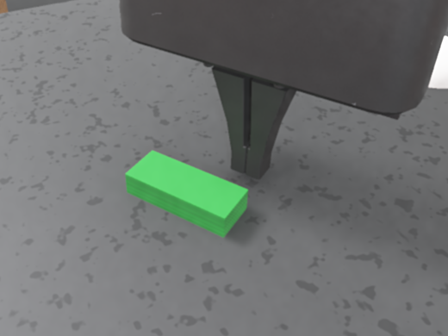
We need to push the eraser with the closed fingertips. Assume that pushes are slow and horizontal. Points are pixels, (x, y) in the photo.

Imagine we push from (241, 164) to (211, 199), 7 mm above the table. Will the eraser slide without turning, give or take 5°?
No.
